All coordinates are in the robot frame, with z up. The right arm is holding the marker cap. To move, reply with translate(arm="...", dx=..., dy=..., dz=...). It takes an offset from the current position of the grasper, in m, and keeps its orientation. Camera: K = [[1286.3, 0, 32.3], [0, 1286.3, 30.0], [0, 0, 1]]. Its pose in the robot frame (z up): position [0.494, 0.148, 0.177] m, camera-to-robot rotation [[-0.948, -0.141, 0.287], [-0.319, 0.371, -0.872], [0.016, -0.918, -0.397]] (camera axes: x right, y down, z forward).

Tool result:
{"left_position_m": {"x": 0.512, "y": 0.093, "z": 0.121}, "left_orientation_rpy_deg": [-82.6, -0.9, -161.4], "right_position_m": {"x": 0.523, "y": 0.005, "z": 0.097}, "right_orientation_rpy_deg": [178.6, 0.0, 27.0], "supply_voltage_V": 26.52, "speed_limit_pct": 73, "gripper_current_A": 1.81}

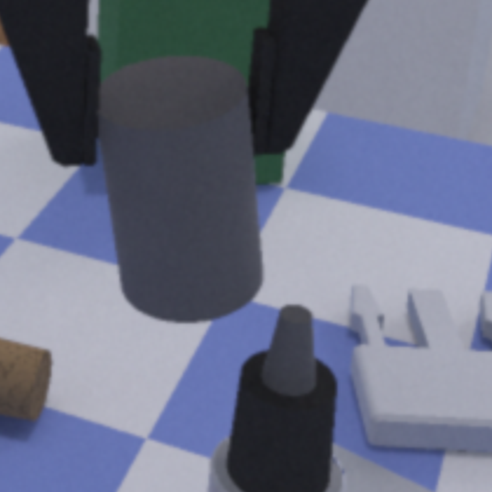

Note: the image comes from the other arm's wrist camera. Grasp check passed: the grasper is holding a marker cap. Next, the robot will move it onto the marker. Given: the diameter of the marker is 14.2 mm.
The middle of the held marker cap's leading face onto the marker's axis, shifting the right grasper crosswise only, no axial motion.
translate(arm="right", dx=-0.014, dy=0.001, dz=0.000)
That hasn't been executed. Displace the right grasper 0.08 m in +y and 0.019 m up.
translate(arm="right", dx=0.000, dy=0.080, dz=0.019)
